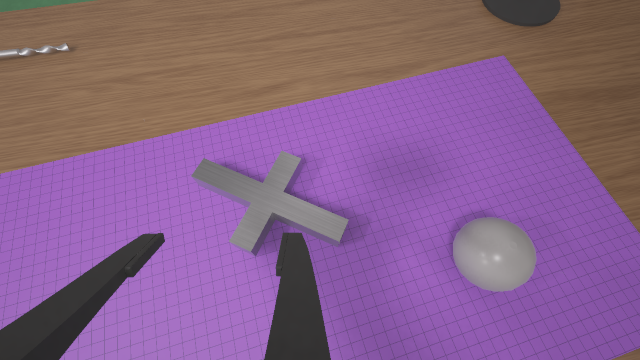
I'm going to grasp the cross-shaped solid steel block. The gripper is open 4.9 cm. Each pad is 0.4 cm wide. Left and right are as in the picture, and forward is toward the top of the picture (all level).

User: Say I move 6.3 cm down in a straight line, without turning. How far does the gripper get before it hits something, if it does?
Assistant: All the way
